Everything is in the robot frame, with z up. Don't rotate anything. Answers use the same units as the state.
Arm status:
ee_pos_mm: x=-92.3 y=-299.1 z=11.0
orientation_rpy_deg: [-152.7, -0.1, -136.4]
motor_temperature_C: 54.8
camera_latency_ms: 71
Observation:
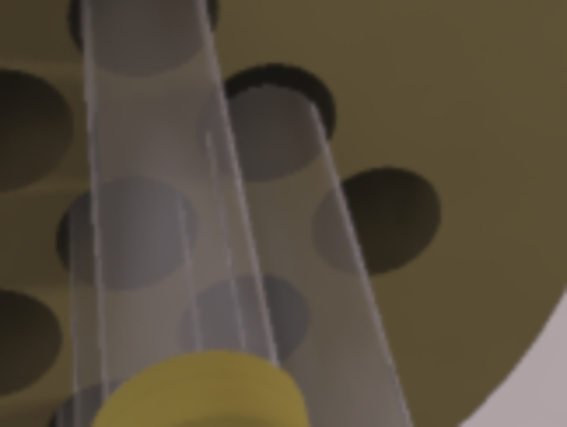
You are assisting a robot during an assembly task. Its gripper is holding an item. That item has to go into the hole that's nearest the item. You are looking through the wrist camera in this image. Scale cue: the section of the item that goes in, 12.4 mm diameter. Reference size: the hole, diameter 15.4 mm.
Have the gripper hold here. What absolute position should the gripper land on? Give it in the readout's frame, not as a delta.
x=-92.3 y=-299.1 z=11.0

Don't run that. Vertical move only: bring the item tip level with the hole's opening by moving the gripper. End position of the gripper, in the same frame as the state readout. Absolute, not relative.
x=-92.3 y=-299.1 z=10.8
